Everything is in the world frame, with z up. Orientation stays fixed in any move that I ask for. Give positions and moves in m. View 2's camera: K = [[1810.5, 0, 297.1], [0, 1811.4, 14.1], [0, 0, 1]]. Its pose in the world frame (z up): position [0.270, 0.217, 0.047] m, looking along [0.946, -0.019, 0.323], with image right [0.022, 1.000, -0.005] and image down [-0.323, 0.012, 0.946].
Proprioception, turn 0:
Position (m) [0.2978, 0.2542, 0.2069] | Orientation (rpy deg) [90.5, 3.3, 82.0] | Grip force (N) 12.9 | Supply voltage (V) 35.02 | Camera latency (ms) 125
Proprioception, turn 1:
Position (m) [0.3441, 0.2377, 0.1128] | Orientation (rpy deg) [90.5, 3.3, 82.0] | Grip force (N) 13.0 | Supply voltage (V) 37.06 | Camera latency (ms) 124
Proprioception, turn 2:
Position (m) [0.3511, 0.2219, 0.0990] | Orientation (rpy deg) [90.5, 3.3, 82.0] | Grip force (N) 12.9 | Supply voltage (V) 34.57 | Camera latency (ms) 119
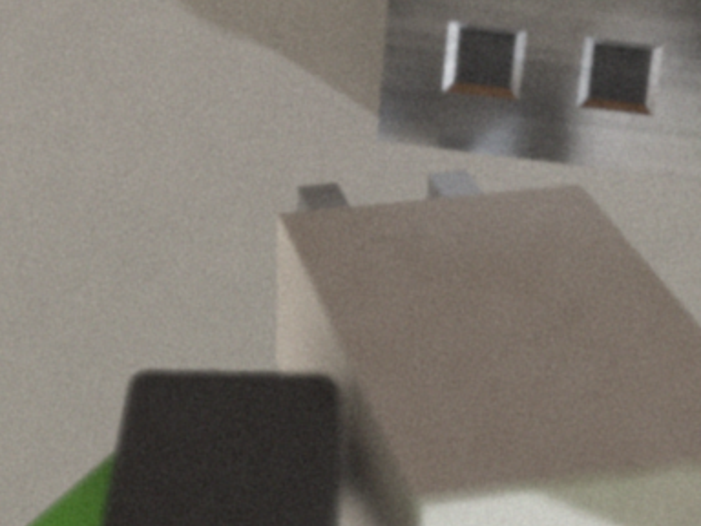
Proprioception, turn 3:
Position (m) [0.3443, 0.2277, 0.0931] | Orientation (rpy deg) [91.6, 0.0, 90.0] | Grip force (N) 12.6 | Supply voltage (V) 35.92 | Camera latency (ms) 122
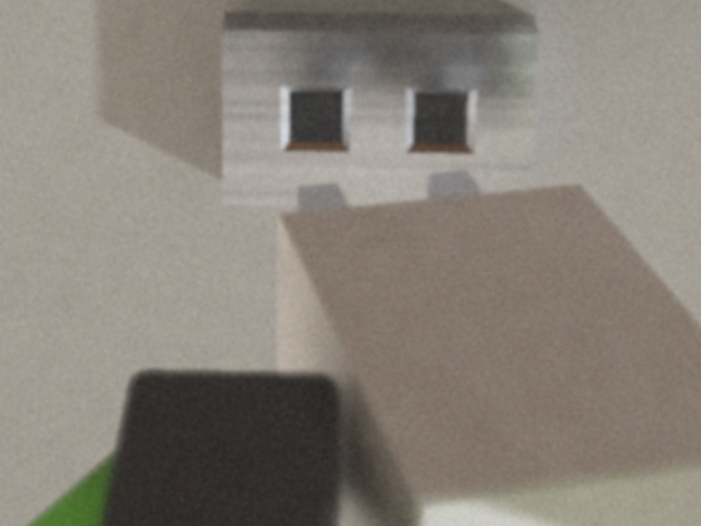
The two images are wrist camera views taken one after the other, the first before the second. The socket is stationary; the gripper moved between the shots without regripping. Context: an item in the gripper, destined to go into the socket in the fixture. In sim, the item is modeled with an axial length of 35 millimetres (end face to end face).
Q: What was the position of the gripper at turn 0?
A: [0.2978, 0.2542, 0.2069]
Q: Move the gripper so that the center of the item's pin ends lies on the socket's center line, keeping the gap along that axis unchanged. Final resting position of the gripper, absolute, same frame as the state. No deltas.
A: [0.3443, 0.2276, 0.0920]
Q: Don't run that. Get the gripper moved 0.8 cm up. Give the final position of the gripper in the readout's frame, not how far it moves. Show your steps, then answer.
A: Now at [0.3443, 0.2277, 0.0931]
Move by [0.0000, 0.0000, 0.0080]
x: 0.3443 + 0.0000 = 0.3443
y: 0.2277 + 0.0000 = 0.2277
z: 0.0931 + 0.0080 = 0.1011
Answer: [0.3443, 0.2277, 0.1011]
